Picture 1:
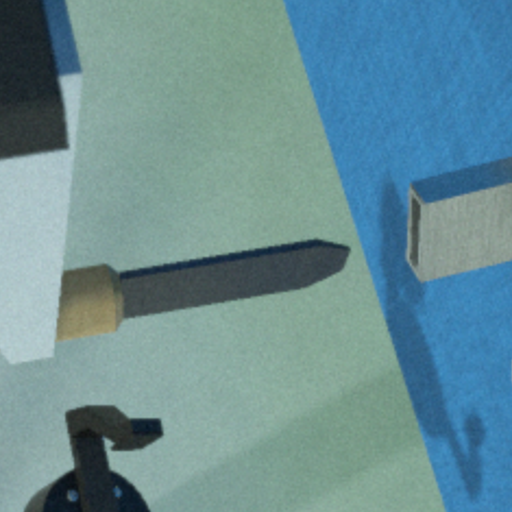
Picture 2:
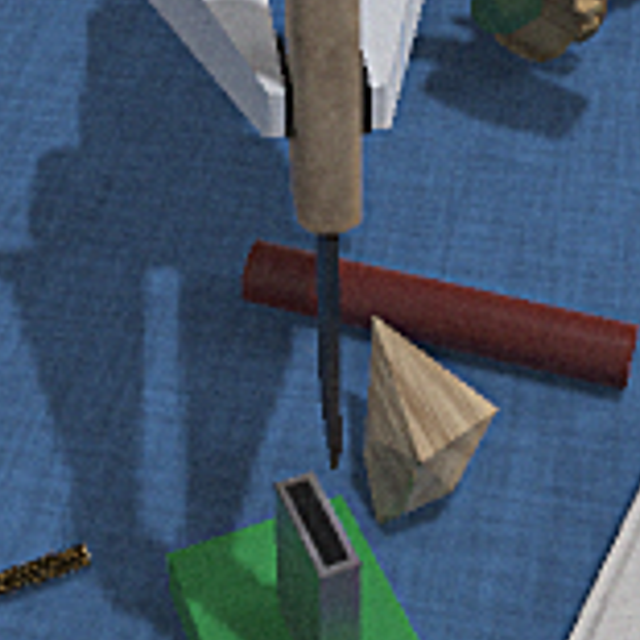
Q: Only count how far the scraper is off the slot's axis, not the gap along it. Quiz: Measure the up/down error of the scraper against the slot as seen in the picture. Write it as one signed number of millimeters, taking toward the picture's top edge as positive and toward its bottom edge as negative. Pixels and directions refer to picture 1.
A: -1.6 mm
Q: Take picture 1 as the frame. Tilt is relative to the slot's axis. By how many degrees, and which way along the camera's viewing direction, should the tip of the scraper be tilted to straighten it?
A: 7.7° toward the camera
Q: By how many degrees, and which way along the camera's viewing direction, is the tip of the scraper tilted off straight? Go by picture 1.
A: 7.7° away from the camera
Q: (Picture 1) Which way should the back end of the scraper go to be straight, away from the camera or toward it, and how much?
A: Away from the camera, 7.7 degrees.
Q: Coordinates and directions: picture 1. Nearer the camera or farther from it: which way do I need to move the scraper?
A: Farther from it.
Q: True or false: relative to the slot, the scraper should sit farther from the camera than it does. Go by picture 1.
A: True
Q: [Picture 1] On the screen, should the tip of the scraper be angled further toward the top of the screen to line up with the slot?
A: Yes
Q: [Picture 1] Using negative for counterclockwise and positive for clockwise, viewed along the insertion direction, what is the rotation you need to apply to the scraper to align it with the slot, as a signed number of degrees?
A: -16.0°
